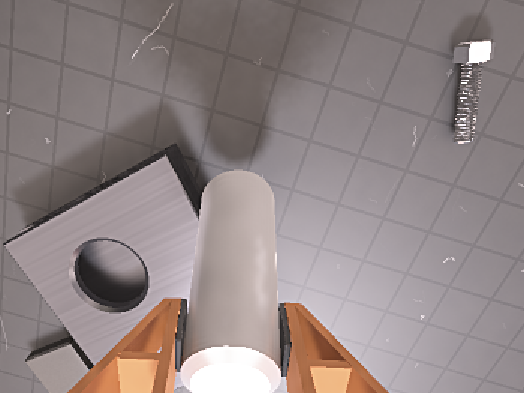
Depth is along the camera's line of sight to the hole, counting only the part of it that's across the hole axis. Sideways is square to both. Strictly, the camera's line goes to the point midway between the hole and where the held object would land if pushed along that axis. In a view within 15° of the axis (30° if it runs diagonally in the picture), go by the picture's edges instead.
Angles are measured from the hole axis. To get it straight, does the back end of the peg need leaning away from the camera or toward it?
Toward the camera
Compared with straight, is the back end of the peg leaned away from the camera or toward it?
Away from the camera
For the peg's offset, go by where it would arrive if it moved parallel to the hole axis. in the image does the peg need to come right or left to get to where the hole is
left
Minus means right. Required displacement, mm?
21.1 mm
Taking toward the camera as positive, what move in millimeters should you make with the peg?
-40.4 mm
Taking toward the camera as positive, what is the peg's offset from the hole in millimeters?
40.4 mm
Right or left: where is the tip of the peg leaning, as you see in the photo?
left
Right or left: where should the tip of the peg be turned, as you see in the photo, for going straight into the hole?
right
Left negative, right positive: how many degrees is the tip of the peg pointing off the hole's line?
-11°
